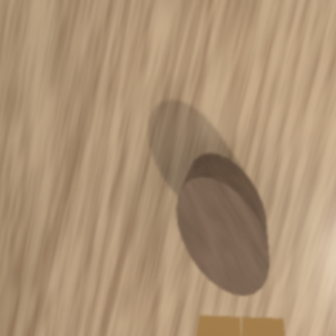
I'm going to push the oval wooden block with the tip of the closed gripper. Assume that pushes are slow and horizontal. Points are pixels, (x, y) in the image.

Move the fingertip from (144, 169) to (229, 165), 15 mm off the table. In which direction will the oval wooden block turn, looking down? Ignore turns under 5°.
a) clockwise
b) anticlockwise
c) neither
a

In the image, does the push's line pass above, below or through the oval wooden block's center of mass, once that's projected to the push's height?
Above it

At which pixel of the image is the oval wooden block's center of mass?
(225, 220)

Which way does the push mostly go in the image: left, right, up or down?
right
